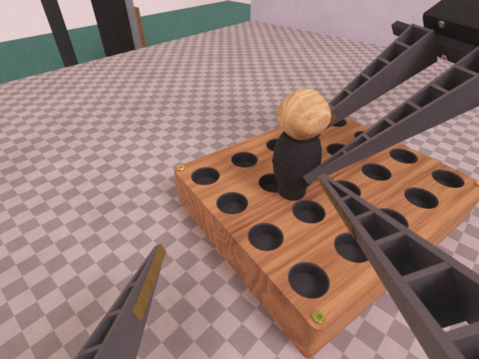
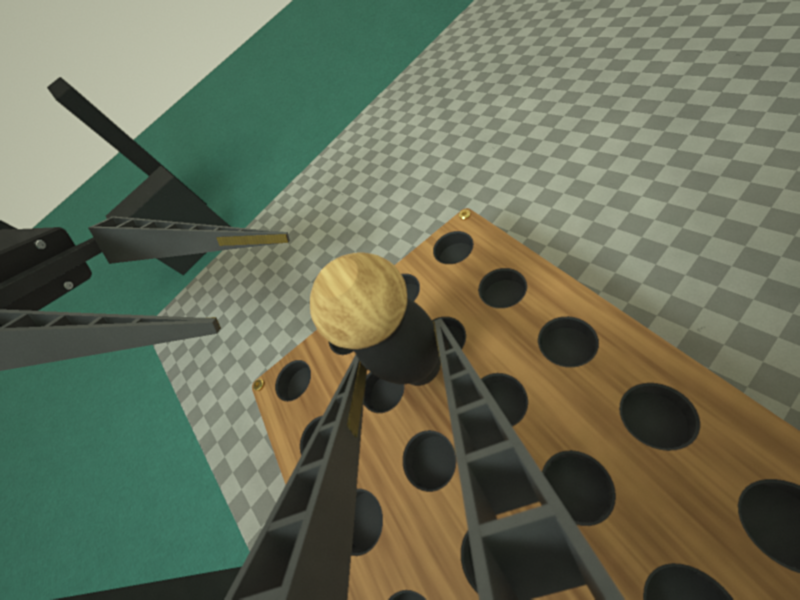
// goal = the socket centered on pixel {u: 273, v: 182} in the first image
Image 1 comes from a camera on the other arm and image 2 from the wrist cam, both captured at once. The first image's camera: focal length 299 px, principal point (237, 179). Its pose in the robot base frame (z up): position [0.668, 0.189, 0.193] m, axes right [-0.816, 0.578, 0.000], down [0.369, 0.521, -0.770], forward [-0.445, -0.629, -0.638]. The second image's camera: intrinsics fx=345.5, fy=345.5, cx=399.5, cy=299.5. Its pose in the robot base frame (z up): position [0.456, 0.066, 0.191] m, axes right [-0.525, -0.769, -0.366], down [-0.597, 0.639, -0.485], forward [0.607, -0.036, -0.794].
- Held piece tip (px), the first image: (291, 191)
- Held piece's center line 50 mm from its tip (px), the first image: (300, 135)
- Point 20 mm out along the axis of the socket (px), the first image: (275, 162)
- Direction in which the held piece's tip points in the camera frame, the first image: [0.00, 0.77, 0.64]
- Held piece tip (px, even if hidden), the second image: (420, 364)
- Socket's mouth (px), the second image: (442, 337)
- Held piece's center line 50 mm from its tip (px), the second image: (377, 320)
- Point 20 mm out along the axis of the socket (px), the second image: (430, 320)
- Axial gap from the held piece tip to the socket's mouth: 1 mm
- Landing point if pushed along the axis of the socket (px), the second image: (420, 365)
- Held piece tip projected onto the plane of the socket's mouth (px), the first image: (291, 192)
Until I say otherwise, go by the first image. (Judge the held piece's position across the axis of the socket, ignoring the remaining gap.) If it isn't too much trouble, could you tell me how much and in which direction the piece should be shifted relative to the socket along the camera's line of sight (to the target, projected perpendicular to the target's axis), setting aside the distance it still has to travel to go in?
9 mm away from the camera
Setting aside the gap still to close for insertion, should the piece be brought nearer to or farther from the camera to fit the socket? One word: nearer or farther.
farther
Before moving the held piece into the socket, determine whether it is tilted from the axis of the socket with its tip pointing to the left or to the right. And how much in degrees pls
0 degrees
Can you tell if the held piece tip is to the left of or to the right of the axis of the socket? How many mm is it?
Right, 15 mm
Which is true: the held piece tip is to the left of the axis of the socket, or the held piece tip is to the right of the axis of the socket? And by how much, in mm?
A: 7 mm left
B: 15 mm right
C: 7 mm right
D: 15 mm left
B
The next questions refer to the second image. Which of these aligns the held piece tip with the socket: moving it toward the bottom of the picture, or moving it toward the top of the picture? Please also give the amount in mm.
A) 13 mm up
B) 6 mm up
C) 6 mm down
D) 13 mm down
A
